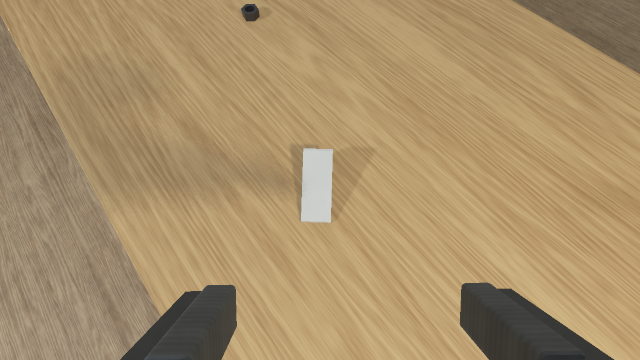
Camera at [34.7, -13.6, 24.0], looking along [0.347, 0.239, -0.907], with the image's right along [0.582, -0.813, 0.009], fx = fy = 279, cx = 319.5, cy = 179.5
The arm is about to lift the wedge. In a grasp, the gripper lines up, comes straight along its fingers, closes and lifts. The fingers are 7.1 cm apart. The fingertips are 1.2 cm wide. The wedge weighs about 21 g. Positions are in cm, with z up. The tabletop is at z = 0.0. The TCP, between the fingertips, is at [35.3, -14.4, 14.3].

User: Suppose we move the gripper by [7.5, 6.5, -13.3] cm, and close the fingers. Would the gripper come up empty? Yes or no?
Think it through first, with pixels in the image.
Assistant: Open fingertips: [278, 187] and [357, 186]
Their height above the table: 1.0 cm
Way in: clear.
The fingers overlap it by 0.6 cm from their tips.
Width at the pads: 2.5 cm
Once gripped, the pads press on it head-on.
Weight: about 21 g
Center of mass: [317, 179]
The pads can hold that.
Answer: No

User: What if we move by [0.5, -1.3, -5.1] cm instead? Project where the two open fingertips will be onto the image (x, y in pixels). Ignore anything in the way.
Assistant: [293, 315] and [440, 314]

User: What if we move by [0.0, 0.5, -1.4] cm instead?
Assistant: [237, 298] and [430, 297]

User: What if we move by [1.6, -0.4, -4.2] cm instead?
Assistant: [289, 282] and [439, 280]
